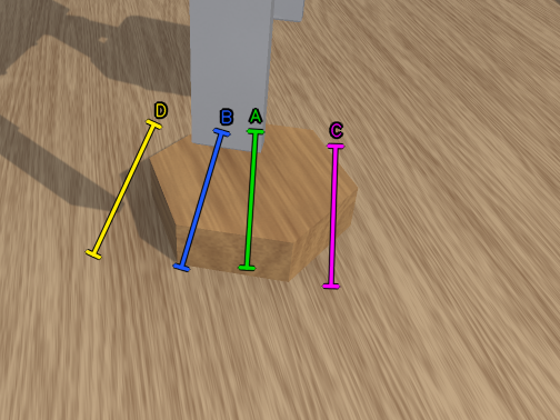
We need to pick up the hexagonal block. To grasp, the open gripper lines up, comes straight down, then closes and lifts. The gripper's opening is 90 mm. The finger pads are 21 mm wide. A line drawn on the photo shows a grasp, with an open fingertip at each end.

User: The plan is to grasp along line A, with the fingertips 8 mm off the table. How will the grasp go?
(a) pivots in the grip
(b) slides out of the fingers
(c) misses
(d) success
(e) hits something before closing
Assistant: d
